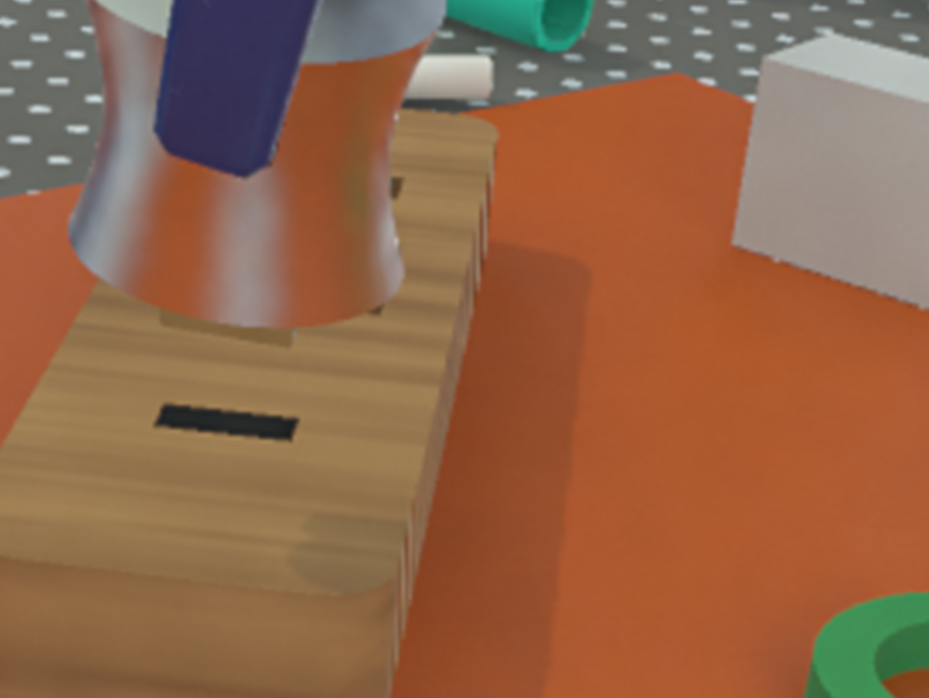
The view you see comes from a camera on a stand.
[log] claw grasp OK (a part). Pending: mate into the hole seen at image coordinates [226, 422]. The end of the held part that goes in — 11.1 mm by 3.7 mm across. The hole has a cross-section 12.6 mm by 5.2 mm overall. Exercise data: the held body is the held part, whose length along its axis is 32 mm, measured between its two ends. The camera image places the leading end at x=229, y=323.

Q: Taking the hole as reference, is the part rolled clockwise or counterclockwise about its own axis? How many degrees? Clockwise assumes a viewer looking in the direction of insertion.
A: 0°

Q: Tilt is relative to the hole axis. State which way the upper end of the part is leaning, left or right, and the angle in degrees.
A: Right, 2 degrees

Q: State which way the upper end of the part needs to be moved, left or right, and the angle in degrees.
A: Left, 2 degrees

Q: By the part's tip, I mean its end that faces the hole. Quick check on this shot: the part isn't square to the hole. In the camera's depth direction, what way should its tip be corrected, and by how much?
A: Toward the camera, 19°

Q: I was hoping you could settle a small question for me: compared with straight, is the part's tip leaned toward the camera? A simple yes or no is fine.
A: No

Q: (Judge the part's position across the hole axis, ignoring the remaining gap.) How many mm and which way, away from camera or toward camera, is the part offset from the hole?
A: 12.9 mm toward the camera.

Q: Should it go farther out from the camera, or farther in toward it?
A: Farther out from the camera, 12.9 mm.

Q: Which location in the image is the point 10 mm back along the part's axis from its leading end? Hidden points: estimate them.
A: x=237, y=227

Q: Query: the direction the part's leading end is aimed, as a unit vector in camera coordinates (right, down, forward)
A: [-0.07, 0.61, 0.79]

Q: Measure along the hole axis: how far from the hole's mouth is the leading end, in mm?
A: 14.8 mm

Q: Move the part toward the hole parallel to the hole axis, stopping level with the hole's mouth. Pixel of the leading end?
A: x=221, y=485

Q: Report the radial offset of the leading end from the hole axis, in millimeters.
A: 12.9 mm
